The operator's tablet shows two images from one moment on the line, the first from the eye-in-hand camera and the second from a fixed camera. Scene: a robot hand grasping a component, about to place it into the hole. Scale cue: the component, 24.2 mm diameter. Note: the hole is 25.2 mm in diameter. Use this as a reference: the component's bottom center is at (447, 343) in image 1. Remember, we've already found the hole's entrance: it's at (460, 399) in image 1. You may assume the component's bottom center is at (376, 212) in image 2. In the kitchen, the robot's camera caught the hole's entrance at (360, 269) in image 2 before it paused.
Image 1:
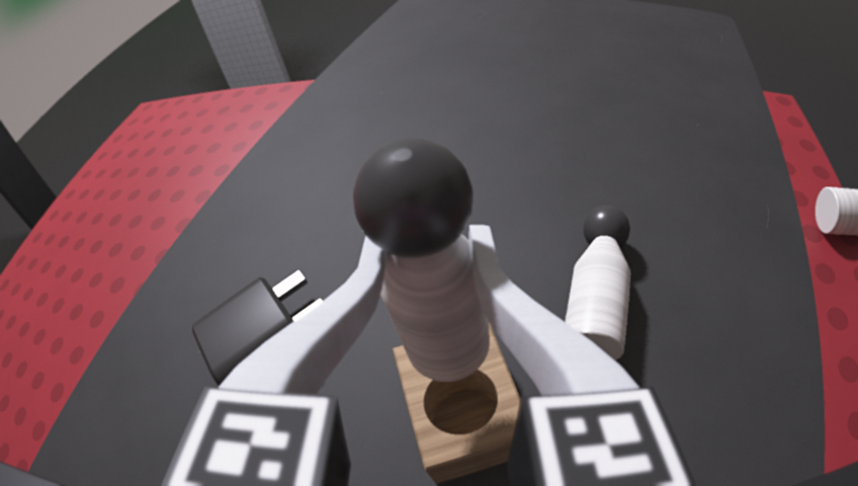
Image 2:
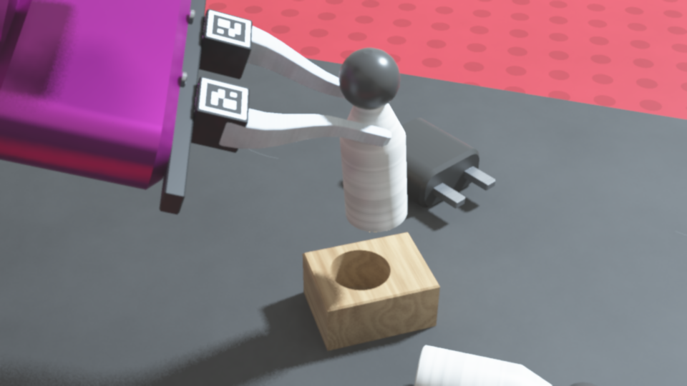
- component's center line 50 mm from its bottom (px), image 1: (422, 237)
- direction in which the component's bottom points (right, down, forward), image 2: [0.06, 0.78, 0.63]
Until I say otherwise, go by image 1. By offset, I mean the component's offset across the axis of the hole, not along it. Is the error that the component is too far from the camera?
Yes
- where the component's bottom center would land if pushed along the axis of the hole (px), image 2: (374, 268)
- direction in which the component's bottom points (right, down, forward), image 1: [0.13, 0.60, 0.79]
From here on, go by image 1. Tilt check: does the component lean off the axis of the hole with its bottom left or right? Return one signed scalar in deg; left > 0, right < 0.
+0.9
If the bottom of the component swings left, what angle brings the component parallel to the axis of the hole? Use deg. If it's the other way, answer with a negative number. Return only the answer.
-0.9
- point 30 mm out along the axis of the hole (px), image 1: (448, 360)
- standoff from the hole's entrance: 29.7 mm
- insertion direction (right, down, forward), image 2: [-0.01, 0.80, 0.60]
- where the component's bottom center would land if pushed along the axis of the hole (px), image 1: (459, 384)
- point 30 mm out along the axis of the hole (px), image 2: (361, 212)
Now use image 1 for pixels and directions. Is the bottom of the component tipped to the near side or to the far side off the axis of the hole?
far side
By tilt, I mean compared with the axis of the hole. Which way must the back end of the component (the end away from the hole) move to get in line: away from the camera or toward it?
Away from the camera
